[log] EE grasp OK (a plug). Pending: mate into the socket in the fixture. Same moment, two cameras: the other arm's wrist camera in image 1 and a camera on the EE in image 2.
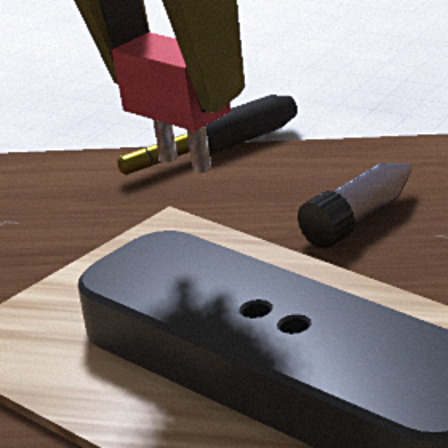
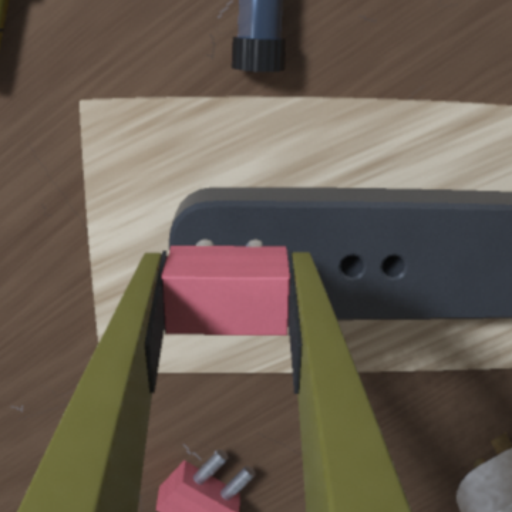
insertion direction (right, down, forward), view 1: [0.05, 0.90, 0.44]
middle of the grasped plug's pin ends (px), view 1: [185, 163]
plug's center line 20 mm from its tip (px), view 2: [227, 283]
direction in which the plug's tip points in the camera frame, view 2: [0.01, -0.41, 0.91]
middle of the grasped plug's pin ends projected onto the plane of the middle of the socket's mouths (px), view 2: [232, 218]
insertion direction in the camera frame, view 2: [0.00, -0.39, 0.92]

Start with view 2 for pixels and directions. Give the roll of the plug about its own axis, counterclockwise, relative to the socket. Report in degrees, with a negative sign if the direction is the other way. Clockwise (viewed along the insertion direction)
0.0
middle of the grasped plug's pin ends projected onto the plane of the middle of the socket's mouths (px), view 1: [196, 244]
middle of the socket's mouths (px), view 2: [373, 267]

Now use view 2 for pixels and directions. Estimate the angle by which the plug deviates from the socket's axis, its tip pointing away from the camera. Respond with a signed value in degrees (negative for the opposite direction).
-1.2

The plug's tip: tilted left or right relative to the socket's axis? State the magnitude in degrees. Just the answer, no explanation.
0.9 deg right
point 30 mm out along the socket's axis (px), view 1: [262, 205]

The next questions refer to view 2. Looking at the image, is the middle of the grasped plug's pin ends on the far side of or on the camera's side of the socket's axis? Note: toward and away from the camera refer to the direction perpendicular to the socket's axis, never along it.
camera's side

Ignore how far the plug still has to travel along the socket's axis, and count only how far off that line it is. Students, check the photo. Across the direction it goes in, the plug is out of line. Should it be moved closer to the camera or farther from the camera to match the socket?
Farther
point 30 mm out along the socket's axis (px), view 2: [394, 313]
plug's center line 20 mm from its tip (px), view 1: [173, 91]
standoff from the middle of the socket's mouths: 23.8 mm
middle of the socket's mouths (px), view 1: [274, 316]
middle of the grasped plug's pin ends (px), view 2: [230, 248]
